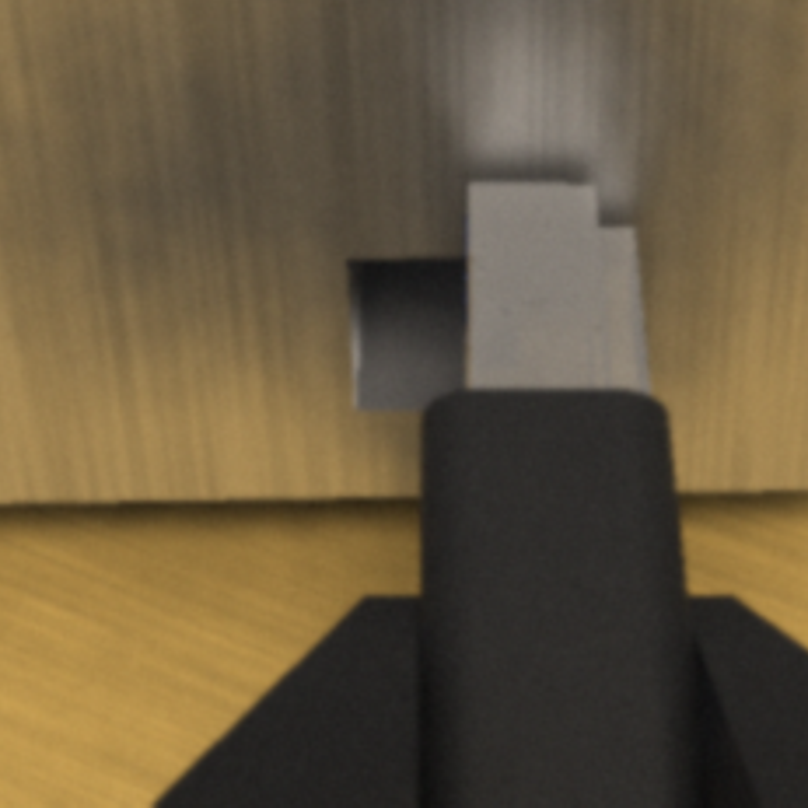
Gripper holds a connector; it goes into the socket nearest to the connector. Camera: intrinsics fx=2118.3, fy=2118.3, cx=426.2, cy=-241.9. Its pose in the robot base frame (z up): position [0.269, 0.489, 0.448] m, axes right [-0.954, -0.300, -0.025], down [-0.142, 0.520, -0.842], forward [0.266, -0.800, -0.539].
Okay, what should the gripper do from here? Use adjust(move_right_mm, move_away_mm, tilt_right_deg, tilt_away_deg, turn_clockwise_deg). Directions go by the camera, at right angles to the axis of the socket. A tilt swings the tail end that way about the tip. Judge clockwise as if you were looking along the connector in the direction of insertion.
adjust(-6.3, 6.6, 0, -4, -1)

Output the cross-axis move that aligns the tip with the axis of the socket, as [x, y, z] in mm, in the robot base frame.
[5.9, 1.9, -6.6]

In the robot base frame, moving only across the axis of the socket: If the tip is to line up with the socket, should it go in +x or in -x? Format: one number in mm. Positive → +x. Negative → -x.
+5.9

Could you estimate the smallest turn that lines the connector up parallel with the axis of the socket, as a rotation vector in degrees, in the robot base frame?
[3, 1, 0]

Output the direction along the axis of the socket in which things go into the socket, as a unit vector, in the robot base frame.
[0.30, -0.95, 0.00]

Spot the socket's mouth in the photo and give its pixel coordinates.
(415, 336)

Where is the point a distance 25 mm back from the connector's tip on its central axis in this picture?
(549, 697)

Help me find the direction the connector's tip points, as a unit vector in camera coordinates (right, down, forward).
[0.00, -0.59, 0.81]

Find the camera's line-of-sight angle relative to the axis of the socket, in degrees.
48°

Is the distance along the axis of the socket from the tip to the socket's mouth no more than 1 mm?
Yes

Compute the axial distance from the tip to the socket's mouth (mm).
0.5 mm

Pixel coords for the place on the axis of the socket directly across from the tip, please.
(415, 343)

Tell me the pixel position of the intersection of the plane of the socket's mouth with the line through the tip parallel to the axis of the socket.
(528, 248)

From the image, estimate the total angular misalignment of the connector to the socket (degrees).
4°
